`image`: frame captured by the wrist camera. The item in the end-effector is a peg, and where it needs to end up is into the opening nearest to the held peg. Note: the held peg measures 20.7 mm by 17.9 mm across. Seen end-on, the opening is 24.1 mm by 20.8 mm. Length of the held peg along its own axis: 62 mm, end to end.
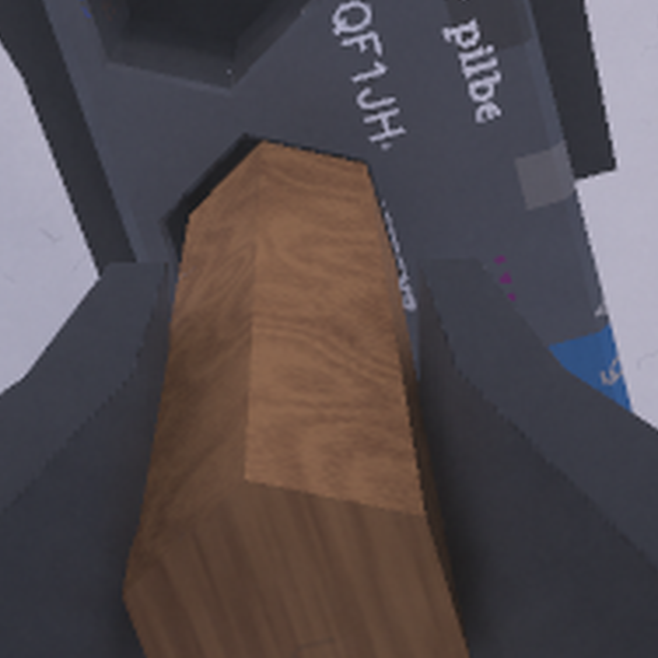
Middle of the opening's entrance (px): [281, 248]
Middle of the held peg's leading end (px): [292, 237]
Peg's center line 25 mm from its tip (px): [294, 348]
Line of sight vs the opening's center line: 22 degrees
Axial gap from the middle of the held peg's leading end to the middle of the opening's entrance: 3.1 mm
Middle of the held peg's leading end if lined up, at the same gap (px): [280, 259]
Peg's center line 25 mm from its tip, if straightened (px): [294, 348]
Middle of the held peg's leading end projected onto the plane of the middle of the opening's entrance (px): [292, 226]
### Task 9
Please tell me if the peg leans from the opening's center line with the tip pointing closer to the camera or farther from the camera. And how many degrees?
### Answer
0 degrees
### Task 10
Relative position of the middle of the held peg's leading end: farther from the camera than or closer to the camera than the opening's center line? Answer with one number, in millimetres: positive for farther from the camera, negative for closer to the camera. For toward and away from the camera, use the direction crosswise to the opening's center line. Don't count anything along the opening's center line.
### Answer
-2.3
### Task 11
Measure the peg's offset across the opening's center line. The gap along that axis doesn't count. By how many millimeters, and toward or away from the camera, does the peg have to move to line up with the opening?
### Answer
2.3 mm away from the camera.
